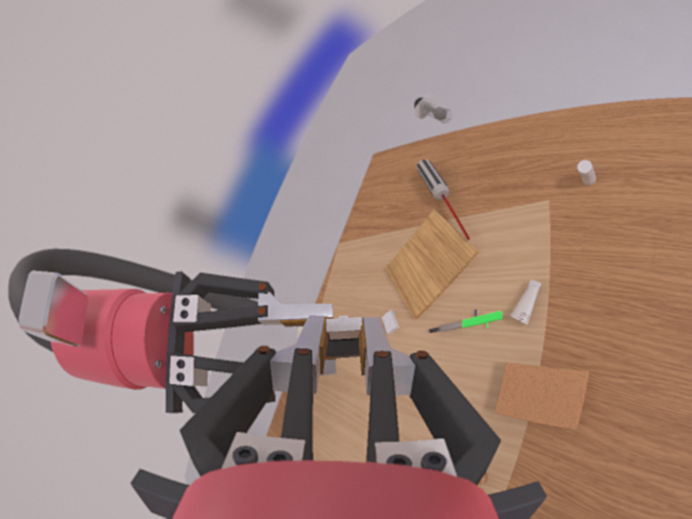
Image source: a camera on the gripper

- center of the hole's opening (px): (344, 334)
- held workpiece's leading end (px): (344, 333)
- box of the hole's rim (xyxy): [329, 328, 358, 341]
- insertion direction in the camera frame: [-0.01, 0.42, 0.91]
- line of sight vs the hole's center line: 10 degrees
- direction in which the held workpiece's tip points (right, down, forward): [-0.01, 0.42, 0.91]
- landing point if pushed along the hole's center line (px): (344, 334)
